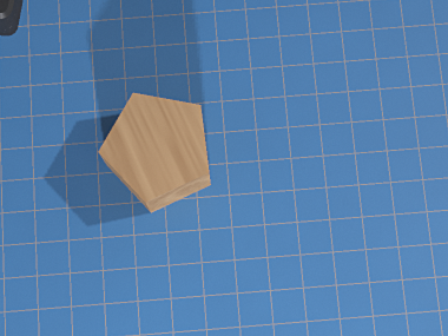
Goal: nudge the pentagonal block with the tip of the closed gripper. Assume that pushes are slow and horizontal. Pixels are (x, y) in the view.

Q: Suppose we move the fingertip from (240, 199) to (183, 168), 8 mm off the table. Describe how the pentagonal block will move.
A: It slides along with almost no turn.
